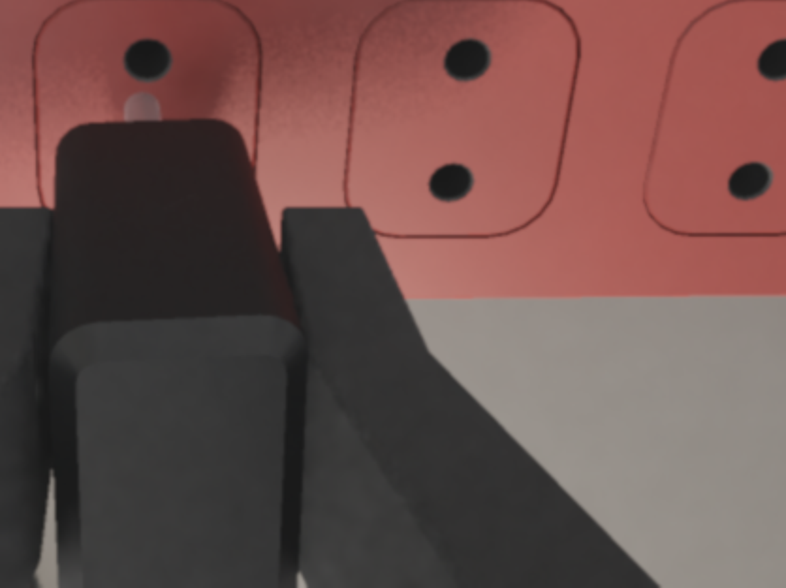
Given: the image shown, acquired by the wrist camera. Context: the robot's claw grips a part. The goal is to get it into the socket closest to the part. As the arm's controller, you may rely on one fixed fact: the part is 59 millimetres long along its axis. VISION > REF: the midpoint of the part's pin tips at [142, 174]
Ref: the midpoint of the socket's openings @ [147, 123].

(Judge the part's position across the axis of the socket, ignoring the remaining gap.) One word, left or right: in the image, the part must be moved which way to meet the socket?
right

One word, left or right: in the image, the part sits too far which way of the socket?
left

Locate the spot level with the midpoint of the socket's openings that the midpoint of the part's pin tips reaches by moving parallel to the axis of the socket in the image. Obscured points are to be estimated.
[141, 139]

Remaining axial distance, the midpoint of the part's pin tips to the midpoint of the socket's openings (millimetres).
9.0 mm

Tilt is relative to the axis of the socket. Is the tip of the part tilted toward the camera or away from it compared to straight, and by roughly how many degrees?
Away from the camera, 4°

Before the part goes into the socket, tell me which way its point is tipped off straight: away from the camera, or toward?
Away

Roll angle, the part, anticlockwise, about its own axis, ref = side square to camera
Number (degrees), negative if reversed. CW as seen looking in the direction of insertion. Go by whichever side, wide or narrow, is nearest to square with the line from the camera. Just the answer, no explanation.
-5

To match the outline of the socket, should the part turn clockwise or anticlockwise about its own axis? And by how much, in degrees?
1° clockwise

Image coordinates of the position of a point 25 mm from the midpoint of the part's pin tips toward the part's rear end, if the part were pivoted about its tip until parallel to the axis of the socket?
[145, 295]

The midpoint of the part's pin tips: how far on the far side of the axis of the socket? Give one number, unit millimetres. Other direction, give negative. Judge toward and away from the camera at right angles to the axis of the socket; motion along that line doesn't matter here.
2.3

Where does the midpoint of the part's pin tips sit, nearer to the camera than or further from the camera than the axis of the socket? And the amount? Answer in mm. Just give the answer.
2.3 mm further

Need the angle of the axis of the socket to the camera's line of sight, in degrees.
29

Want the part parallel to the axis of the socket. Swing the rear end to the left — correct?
yes

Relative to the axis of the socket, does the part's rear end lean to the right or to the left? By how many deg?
2° right
